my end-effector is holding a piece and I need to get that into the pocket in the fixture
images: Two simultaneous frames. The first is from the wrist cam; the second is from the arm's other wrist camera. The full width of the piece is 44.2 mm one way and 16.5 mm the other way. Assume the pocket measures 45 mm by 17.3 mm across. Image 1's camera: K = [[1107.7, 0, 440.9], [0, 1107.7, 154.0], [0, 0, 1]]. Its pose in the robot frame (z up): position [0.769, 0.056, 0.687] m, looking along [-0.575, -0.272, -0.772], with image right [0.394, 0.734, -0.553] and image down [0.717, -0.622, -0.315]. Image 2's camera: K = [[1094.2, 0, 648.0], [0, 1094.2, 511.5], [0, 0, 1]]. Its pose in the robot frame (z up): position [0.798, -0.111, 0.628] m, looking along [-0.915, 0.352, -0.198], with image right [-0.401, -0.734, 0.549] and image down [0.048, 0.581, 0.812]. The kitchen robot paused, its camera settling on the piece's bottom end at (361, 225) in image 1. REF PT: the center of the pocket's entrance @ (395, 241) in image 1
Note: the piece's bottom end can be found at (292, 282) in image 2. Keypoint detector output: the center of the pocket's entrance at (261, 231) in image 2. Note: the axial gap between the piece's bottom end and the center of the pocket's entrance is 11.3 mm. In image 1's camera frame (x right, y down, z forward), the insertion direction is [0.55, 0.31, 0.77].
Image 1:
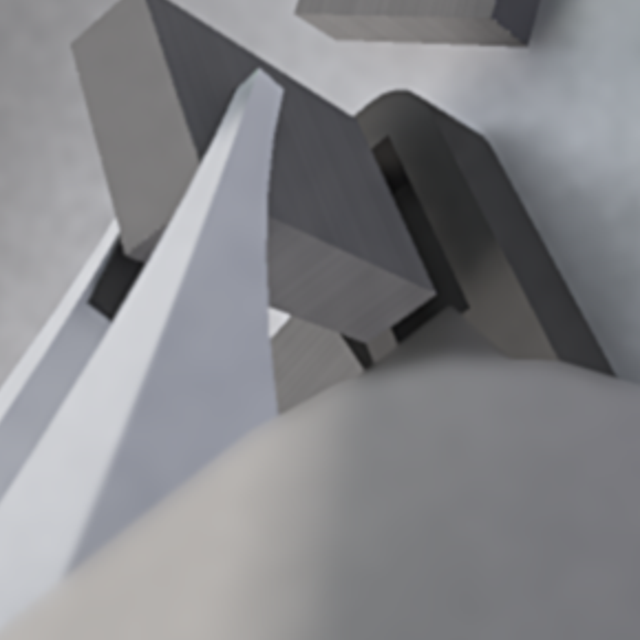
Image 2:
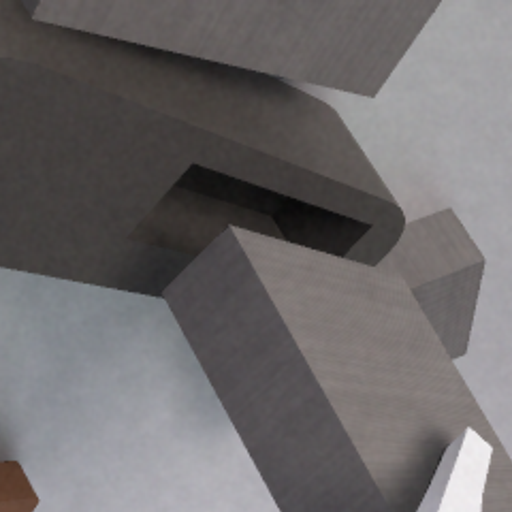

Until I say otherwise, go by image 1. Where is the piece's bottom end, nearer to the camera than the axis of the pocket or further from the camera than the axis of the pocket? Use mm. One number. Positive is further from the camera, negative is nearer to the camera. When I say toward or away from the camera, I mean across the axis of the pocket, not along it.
-0.1
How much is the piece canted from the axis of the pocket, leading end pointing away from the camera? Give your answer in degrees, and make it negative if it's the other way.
1
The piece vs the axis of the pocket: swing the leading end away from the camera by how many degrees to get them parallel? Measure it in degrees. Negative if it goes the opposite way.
-1
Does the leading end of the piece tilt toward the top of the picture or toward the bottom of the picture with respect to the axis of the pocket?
Down
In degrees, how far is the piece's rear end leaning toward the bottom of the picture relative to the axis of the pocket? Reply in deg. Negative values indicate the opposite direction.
-2
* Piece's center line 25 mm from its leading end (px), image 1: (280, 184)
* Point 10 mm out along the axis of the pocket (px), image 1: (365, 228)
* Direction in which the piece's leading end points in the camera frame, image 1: [0.52, 0.34, 0.78]
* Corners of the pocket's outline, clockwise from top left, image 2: (192, 163), (373, 225), (314, 285), (125, 238)
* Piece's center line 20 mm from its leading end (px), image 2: (346, 377)
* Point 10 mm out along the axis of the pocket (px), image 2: (289, 275)
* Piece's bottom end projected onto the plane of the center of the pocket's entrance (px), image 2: (260, 232)
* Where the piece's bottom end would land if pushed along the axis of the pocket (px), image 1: (395, 240)
